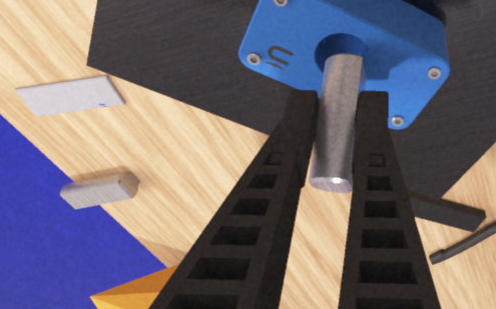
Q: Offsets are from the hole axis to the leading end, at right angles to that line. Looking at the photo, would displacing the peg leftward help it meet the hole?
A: Yes
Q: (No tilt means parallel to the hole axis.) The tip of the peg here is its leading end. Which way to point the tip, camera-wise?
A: Away from the camera.
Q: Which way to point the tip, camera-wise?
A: Away from the camera.
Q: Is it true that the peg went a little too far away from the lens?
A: No
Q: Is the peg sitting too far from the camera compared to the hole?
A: No
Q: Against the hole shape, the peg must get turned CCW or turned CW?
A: CW
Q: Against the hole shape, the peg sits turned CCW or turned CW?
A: CCW
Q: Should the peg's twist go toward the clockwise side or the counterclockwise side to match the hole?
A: clockwise
